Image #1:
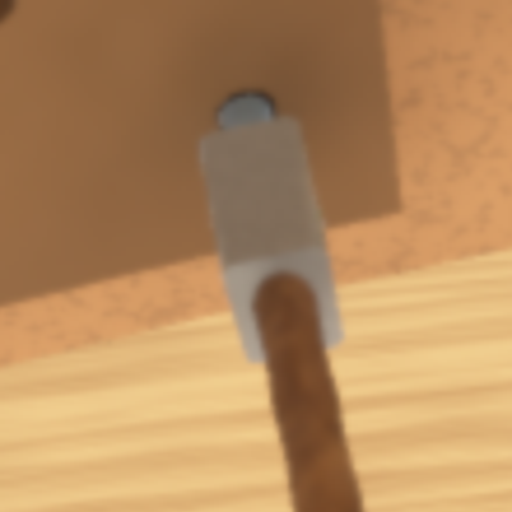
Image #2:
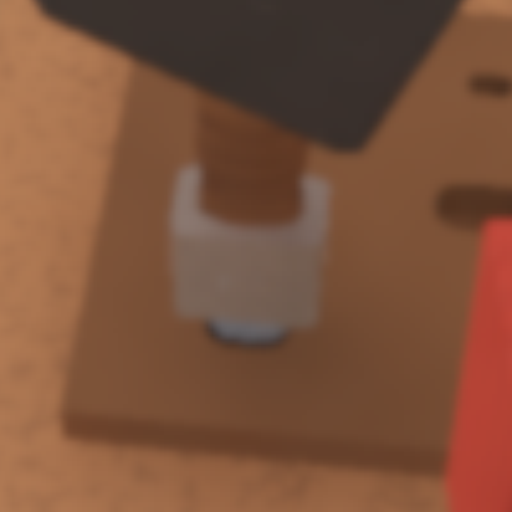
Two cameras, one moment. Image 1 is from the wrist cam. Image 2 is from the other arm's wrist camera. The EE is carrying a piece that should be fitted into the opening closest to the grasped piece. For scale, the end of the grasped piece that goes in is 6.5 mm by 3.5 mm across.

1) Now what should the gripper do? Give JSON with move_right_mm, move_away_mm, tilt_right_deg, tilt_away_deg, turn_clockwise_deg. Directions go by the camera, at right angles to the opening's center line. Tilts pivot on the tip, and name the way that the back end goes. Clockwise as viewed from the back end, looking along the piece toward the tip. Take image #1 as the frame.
{"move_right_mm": 0.1, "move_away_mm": 0.1, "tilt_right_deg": 0, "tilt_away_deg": 0, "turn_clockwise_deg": 0}
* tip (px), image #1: (248, 124)
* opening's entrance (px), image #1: (249, 123)
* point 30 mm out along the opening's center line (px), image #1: (326, 485)
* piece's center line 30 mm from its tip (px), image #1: (323, 487)
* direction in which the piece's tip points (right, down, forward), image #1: [-0.25, -0.89, 0.39]
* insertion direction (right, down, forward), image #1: [-0.25, -0.89, 0.39]
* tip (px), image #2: (248, 323)
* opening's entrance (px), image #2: (246, 325)
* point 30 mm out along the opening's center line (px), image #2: (249, 92)
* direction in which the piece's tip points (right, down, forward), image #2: [0.01, 0.62, 0.78]
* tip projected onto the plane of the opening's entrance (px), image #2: (248, 324)
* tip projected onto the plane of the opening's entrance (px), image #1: (247, 123)
